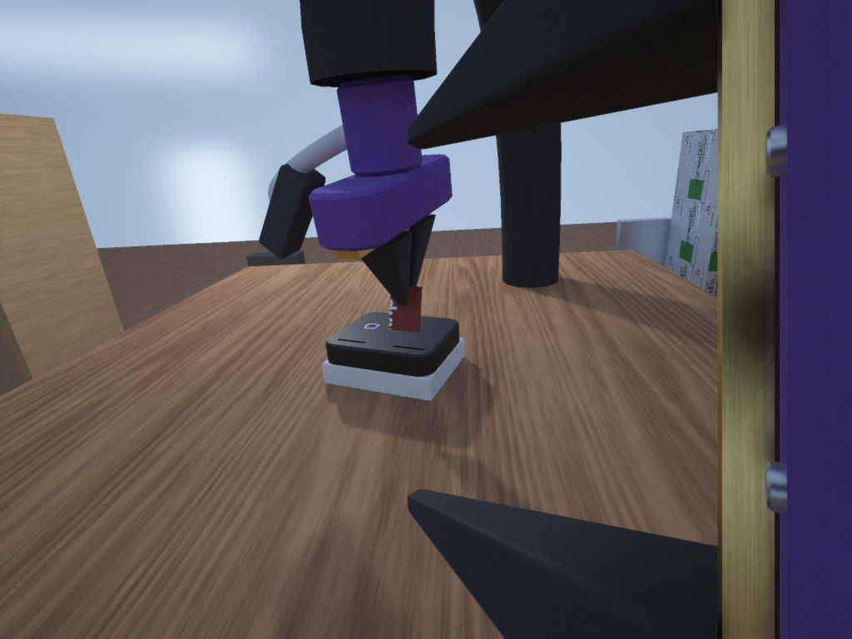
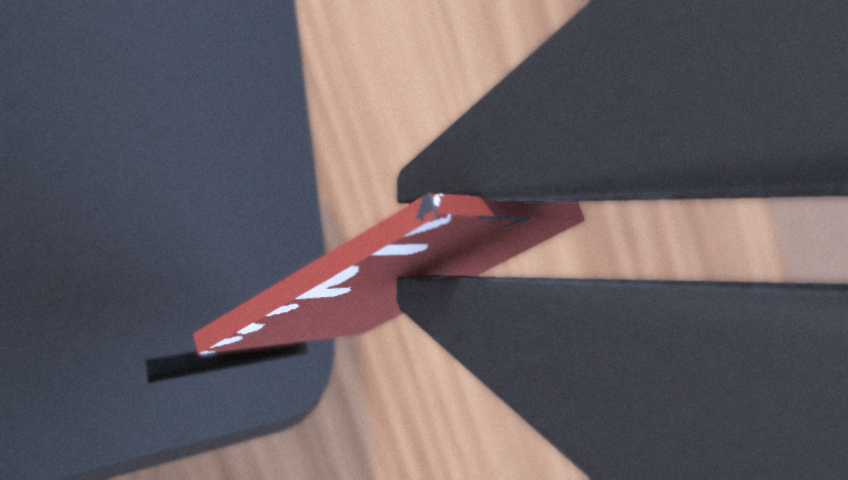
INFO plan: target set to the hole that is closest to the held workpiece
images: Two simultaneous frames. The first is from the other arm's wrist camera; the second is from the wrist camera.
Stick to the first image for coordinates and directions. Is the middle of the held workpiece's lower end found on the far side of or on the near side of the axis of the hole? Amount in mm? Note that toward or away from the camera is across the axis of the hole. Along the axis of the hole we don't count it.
far side, 3 mm
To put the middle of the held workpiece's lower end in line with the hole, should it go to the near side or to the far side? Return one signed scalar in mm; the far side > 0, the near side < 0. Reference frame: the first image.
-3
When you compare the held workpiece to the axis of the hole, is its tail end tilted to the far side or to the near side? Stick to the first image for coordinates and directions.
far side
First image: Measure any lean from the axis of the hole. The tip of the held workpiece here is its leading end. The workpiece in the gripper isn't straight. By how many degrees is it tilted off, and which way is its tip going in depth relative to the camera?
15°, tip toward the camera
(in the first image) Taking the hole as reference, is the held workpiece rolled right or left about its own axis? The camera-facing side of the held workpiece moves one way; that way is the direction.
left
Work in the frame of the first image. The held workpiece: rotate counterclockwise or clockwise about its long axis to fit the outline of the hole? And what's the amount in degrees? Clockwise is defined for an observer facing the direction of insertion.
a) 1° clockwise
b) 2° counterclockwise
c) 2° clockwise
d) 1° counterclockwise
b
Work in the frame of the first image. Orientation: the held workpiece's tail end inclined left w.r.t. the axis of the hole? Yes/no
no
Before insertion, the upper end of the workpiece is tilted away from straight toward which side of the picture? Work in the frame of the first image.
Right
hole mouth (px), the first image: [408, 347]
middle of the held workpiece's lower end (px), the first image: [404, 330]
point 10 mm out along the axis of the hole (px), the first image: [407, 335]
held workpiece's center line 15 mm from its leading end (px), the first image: [405, 309]
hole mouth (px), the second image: [233, 356]
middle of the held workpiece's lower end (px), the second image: [284, 334]
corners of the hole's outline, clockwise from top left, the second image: [145, 359], [305, 333], [308, 353], [148, 383]
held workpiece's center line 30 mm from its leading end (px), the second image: [499, 217]
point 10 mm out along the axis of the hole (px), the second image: [294, 351]
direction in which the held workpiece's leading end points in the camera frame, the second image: [-0.72, 0.40, 0.57]
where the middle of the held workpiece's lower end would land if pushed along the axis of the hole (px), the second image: [210, 341]
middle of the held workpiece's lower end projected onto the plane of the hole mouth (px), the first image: [405, 346]
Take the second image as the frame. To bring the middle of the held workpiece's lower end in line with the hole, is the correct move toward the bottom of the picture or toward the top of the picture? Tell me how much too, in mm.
down, 2 mm
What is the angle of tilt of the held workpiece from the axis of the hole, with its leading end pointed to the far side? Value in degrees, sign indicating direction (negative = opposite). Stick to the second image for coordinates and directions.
1
